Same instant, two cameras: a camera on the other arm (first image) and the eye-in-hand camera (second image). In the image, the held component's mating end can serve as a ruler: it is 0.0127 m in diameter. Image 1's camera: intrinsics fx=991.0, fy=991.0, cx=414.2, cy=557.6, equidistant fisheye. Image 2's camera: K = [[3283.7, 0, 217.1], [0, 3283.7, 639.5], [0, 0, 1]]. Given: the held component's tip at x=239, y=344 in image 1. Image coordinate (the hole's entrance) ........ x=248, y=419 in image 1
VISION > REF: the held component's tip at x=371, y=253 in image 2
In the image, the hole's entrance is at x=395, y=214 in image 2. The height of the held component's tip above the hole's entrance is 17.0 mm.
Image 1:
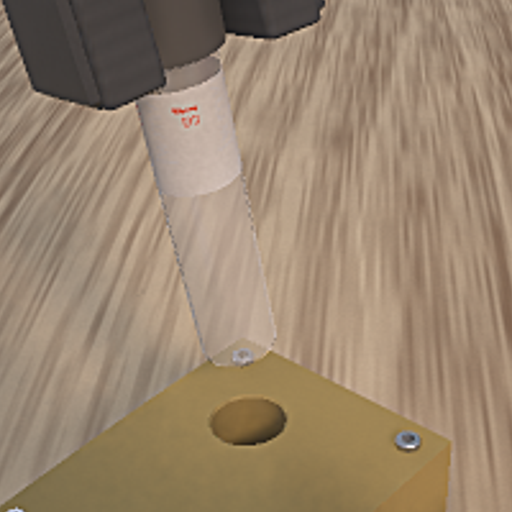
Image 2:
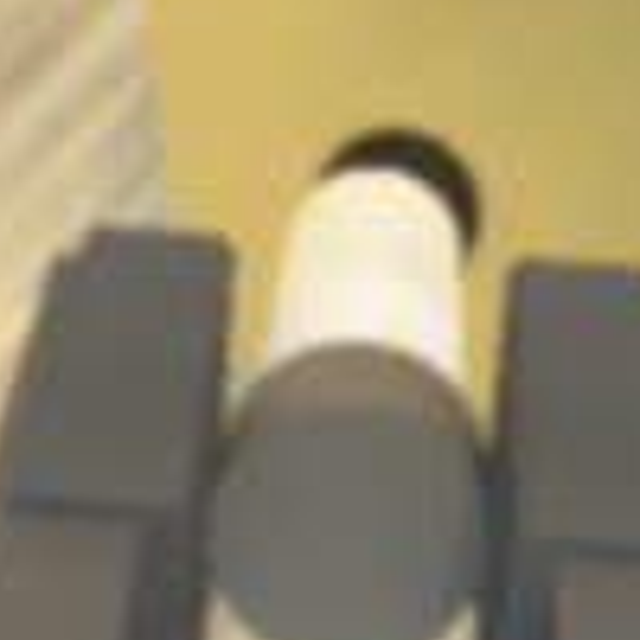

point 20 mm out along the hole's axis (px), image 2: x=356, y=268

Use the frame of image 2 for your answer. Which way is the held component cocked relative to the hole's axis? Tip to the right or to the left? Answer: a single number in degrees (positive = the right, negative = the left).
-7
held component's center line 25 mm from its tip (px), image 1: x=209, y=220
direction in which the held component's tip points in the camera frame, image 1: [0.07, 0.61, 0.79]
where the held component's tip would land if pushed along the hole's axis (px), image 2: x=403, y=209

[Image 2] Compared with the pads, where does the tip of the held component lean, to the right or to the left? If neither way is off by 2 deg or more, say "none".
none
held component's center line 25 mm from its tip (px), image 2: x=364, y=339
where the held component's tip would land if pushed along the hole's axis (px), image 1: x=247, y=422

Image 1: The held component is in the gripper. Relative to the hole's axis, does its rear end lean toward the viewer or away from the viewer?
toward

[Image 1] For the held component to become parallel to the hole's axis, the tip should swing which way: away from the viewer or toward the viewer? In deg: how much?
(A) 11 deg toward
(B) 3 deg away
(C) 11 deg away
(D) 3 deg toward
D
